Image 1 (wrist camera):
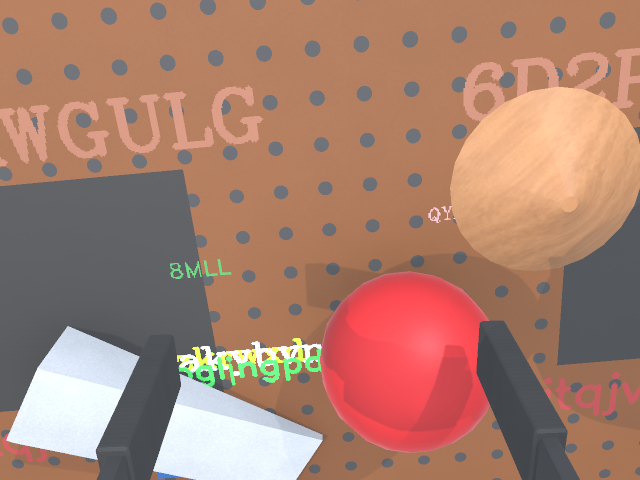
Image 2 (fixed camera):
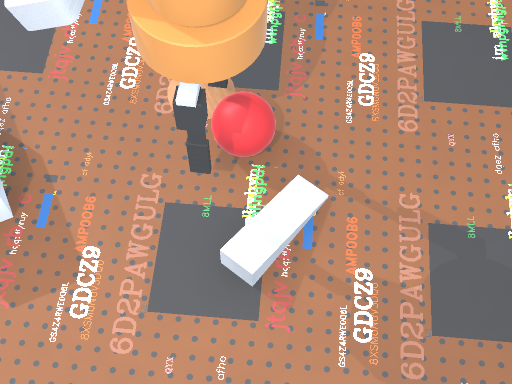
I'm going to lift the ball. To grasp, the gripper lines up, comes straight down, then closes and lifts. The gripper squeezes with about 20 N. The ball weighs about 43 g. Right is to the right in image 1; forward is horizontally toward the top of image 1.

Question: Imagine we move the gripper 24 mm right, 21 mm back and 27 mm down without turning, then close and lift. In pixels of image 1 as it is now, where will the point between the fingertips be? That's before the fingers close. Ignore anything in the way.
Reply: (405, 361)

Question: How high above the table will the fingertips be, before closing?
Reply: 27 mm

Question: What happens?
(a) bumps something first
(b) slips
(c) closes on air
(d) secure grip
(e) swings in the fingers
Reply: d

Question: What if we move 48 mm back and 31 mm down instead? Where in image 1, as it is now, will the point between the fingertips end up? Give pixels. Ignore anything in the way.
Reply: (324, 427)

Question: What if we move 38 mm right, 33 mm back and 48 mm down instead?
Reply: (437, 358)

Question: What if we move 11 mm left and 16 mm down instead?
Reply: (285, 319)

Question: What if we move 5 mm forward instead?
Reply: (327, 335)

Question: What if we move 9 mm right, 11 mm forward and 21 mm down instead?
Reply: (360, 273)

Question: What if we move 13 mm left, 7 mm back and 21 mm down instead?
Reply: (277, 333)
